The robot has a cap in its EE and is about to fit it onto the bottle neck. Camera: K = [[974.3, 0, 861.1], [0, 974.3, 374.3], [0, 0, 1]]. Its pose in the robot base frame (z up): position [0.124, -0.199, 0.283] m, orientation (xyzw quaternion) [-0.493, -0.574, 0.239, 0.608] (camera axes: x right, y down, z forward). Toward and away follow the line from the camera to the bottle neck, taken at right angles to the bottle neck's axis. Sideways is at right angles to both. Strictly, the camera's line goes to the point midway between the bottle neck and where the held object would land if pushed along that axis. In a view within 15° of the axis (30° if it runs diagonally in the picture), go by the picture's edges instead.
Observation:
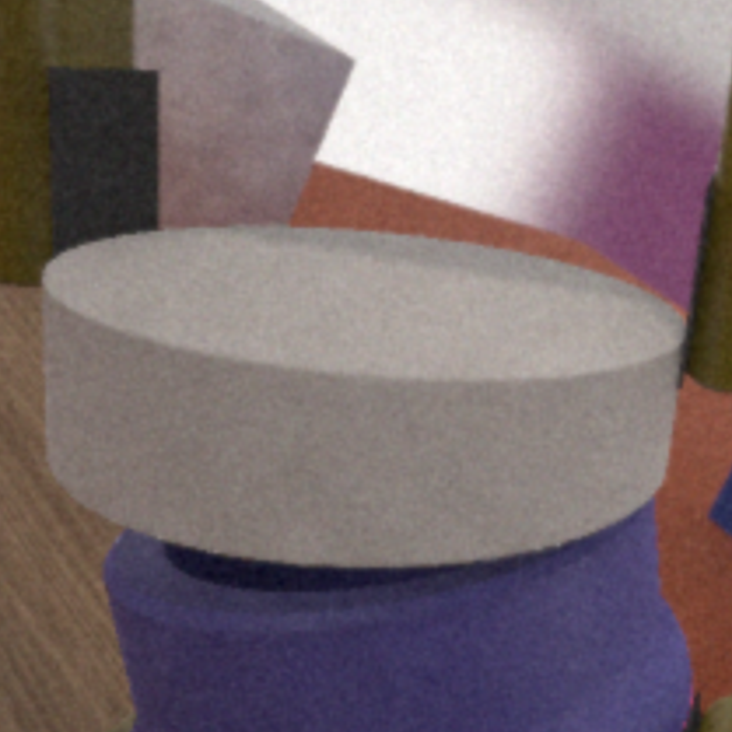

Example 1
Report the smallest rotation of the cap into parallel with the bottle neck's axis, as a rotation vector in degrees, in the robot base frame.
[11, -1, -1]
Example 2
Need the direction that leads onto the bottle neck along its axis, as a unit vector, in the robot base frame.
[0.00, 0.48, -0.88]
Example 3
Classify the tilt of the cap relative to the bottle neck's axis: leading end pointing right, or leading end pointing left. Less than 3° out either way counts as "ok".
left
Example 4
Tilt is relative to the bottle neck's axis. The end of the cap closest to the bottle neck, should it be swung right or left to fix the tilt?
It should be swung right.
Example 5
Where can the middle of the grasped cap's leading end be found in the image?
[395, 438]
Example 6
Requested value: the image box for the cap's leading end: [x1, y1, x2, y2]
[48, 356, 665, 568]
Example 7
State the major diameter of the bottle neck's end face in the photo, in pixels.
534 px
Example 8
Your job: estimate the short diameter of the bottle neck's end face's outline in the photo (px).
176 px
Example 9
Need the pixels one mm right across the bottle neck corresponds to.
10.0
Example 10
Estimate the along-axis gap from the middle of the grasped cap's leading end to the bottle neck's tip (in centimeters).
0.6 cm
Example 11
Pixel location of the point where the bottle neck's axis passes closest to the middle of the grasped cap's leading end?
[396, 438]
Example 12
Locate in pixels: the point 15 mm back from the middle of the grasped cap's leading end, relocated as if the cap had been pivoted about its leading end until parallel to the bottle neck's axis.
[376, 303]
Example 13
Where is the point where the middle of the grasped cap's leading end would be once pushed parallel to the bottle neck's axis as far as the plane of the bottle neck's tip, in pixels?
[403, 493]
